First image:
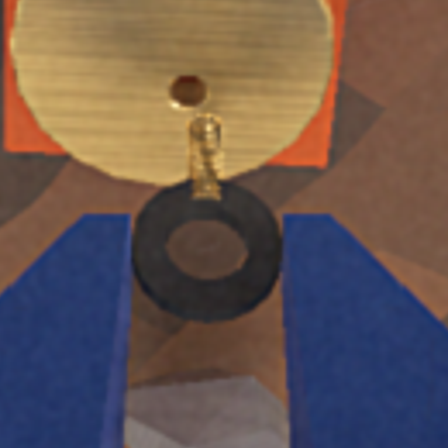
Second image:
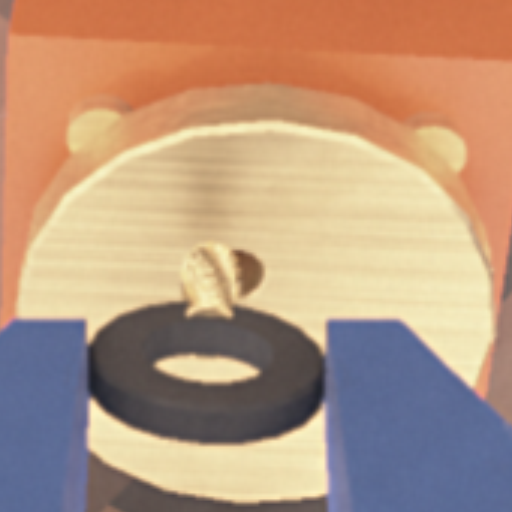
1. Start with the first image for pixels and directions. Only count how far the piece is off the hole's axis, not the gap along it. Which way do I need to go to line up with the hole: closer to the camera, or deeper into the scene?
Closer to the camera.
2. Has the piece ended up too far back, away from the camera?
Yes
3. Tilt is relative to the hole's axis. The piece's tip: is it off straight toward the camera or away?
Toward, by 15.3°.
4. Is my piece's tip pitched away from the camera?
No.
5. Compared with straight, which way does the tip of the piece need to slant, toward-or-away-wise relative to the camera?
Away from the camera
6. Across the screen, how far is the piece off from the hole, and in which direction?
1.8 mm to the right
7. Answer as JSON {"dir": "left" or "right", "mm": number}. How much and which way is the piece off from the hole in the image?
{"dir": "right", "mm": 1.8}
